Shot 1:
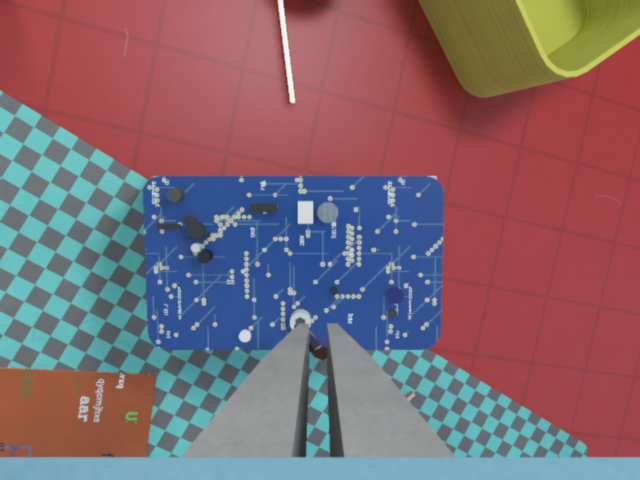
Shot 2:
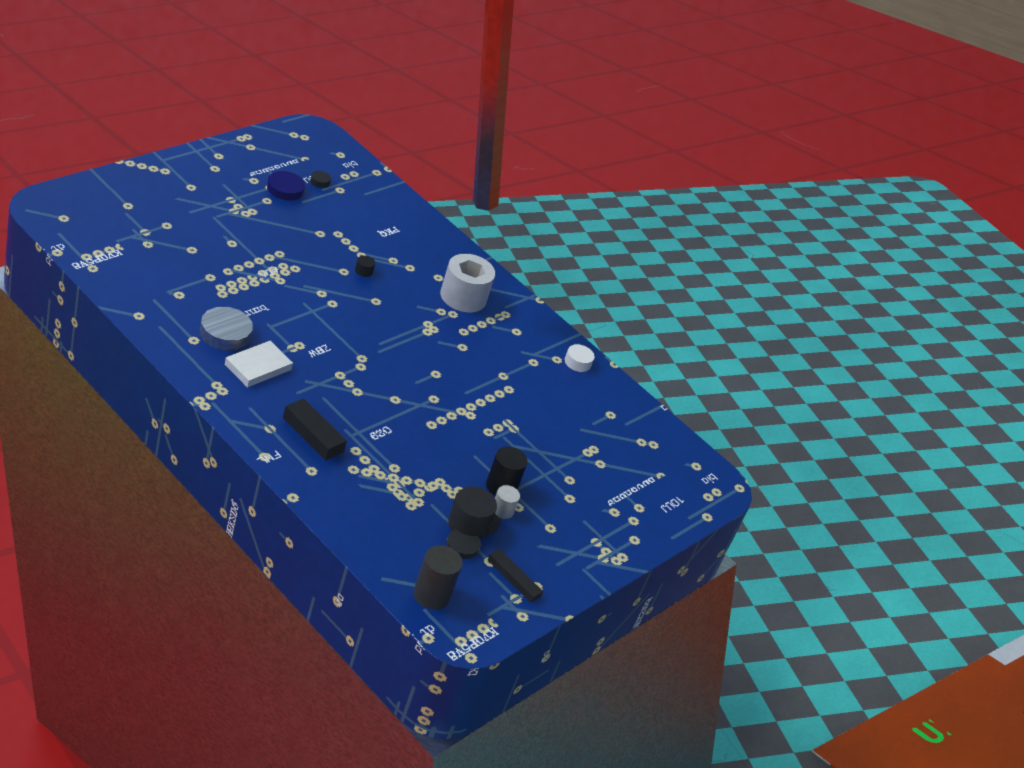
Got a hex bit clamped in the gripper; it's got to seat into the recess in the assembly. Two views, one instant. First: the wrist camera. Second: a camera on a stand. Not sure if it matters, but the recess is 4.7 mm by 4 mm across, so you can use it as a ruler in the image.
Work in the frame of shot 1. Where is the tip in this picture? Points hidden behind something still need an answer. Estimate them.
x=299, y=327

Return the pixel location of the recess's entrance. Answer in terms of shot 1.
x=300, y=322

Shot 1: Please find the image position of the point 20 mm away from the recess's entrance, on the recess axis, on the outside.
x=298, y=336

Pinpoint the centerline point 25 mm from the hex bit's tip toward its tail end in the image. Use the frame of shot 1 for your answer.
x=307, y=337

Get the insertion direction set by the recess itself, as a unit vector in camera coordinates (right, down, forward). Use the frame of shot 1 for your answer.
[0.00, -0.12, 0.99]

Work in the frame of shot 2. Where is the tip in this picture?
x=485, y=204

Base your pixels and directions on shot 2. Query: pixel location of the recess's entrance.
x=472, y=268

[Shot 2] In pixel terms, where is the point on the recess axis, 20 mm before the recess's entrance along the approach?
x=502, y=171

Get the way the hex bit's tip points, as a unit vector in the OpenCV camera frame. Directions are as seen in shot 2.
[-0.07, 0.76, 0.64]

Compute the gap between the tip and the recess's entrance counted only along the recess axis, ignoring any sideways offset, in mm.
13.8

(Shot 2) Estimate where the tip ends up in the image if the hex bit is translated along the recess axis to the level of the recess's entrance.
x=465, y=271

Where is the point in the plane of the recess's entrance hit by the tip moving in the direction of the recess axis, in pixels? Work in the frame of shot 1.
x=300, y=318

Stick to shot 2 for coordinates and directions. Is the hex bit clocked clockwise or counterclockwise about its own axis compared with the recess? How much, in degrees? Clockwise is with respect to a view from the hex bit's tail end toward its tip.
0 degrees

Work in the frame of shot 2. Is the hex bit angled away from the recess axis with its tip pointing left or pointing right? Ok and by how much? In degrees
11 degrees right

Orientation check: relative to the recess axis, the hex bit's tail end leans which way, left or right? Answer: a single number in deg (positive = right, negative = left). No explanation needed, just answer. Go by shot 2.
-11

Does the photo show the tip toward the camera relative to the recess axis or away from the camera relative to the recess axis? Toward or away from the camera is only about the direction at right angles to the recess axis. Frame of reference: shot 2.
toward

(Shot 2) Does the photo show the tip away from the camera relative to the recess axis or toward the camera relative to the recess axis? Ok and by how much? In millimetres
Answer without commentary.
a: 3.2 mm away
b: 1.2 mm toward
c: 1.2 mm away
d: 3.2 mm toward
b
